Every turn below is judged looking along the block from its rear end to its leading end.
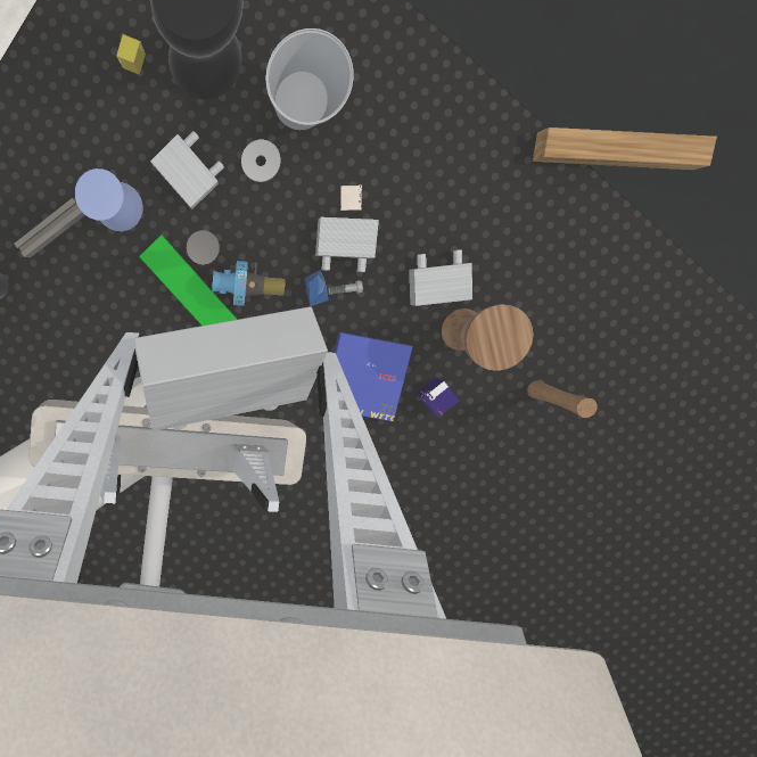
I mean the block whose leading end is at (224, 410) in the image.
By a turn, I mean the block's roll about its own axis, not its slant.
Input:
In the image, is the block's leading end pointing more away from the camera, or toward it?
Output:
Away

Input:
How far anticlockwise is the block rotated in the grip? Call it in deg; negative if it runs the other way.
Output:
+19

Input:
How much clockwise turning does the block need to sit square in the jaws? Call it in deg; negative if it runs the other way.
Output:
+19
